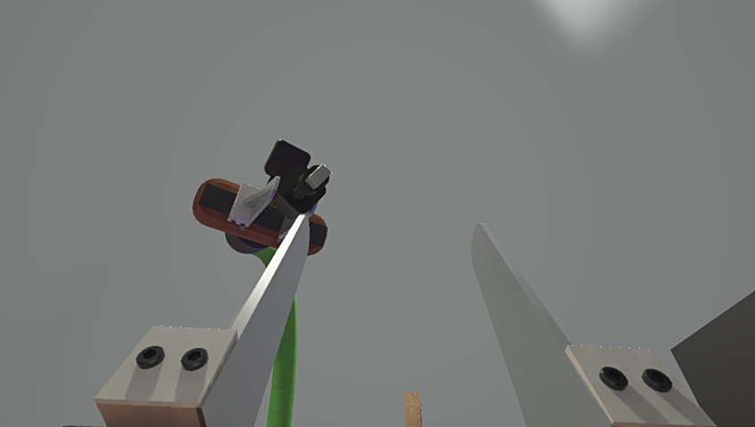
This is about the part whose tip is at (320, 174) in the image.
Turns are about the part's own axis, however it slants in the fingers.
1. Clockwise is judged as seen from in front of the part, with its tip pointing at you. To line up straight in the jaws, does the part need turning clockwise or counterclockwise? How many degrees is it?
26 degrees counterclockwise
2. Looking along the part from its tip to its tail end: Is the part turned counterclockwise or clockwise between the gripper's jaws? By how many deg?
26 degrees clockwise
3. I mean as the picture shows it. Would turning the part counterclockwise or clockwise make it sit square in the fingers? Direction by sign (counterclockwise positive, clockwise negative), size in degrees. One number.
+26
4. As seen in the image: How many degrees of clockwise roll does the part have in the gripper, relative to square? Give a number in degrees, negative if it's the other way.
+26
